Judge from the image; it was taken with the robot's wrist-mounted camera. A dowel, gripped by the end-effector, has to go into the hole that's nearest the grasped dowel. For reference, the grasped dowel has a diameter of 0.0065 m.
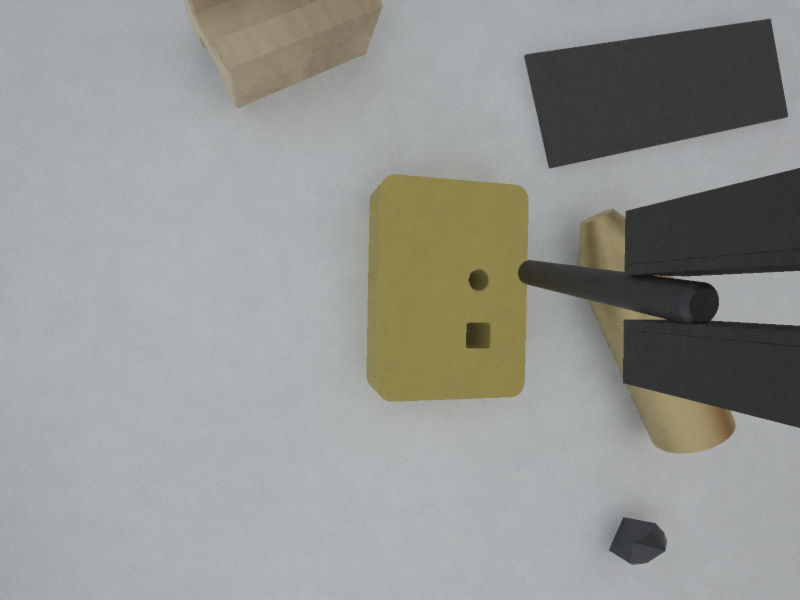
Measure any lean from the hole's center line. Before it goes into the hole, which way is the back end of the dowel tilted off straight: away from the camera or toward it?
The back end is tilted 5° toward the camera.
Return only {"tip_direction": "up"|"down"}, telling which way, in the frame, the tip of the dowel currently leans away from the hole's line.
{"tip_direction": "up"}
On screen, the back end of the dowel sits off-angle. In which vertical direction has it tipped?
Down
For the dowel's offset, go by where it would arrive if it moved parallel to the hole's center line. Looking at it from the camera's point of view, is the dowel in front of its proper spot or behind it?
behind
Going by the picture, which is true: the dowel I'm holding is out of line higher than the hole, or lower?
higher
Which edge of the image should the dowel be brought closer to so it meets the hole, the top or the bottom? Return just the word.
bottom
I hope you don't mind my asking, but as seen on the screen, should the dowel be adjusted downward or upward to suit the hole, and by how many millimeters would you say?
Downward, 1.0 mm
